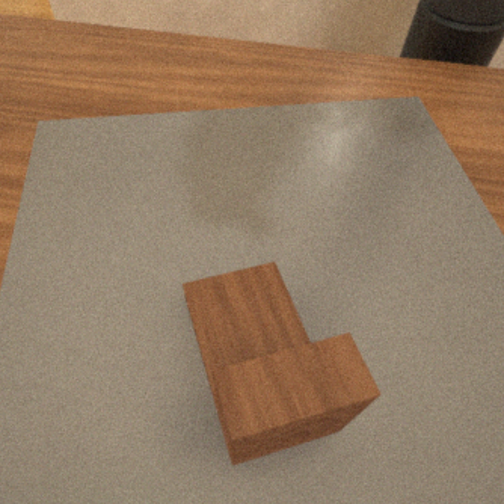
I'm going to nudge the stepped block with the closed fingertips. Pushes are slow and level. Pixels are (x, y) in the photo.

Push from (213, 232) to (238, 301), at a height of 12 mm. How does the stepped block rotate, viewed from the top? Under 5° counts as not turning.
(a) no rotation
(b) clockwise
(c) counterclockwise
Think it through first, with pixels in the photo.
In the photo, it goes mostly down.
The center of mass is at (267, 370). Projected to the push's height, it's at (265, 377).
The push's line passes through the center of mass.
Pushing down, through the center of mass, slides it with almost no turn.
Answer: a
